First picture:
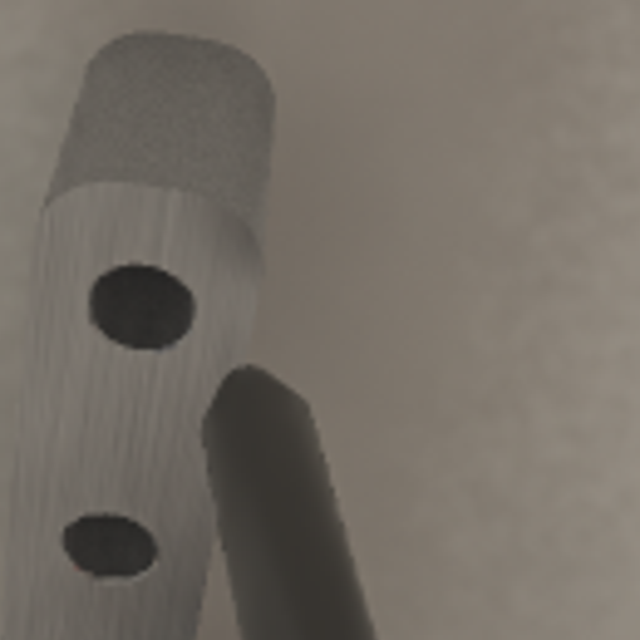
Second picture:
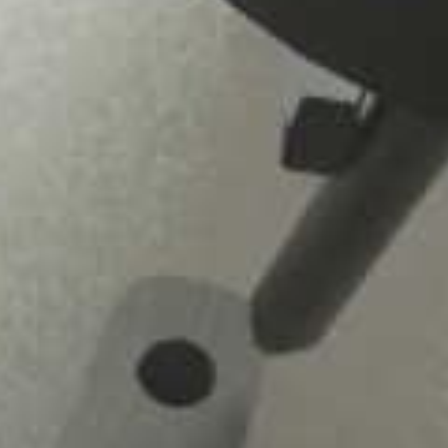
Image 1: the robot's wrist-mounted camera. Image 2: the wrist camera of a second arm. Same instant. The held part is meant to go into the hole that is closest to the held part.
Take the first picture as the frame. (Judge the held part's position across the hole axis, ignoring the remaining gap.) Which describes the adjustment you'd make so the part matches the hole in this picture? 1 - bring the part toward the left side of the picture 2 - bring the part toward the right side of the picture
1

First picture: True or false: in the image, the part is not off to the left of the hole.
True

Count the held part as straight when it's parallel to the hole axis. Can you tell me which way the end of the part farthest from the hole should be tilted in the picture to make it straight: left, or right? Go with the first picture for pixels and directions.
Left
